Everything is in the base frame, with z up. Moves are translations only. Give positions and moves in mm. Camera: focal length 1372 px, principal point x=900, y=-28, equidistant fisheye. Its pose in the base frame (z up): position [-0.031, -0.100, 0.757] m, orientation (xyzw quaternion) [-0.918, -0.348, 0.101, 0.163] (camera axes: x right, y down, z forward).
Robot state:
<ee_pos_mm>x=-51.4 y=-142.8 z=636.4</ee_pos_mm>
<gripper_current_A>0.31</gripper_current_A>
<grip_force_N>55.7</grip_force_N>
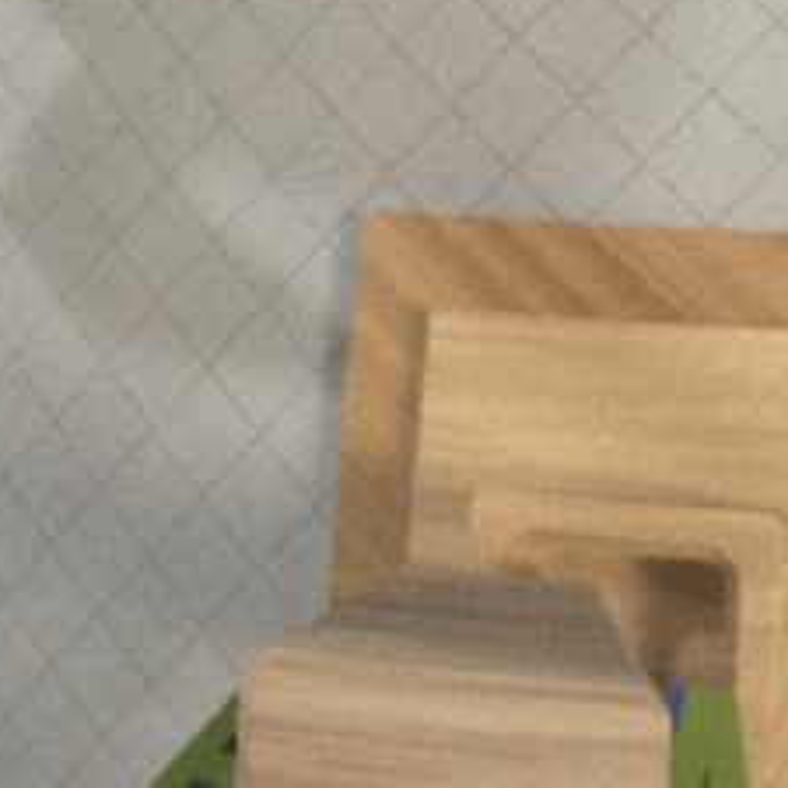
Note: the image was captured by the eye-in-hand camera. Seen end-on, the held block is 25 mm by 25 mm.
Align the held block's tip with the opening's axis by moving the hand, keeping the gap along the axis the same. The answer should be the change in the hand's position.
x=8.1 y=11.2 z=0.0
